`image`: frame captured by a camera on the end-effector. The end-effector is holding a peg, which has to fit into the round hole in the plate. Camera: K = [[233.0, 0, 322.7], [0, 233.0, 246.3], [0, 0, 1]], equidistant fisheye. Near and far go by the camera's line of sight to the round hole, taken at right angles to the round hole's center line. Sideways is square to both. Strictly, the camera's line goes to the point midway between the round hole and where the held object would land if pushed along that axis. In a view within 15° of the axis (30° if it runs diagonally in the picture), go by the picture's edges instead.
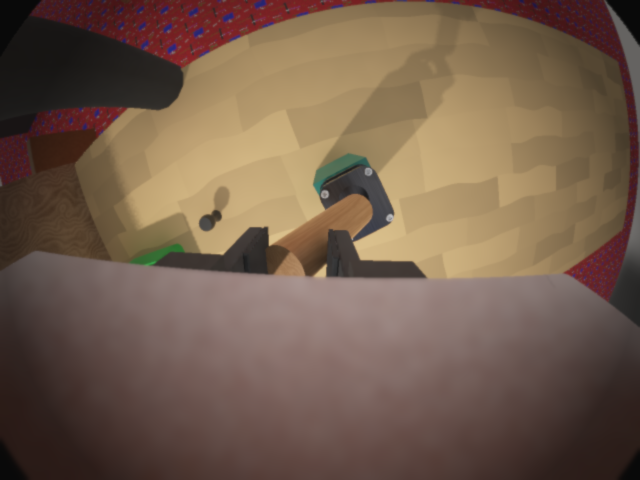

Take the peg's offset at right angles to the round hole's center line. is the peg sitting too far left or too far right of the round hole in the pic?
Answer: too far left

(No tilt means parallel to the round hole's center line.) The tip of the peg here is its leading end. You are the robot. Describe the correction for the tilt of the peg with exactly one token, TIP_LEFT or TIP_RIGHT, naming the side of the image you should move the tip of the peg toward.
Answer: TIP_LEFT

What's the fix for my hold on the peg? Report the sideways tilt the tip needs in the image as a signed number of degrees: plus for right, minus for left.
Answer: -29°
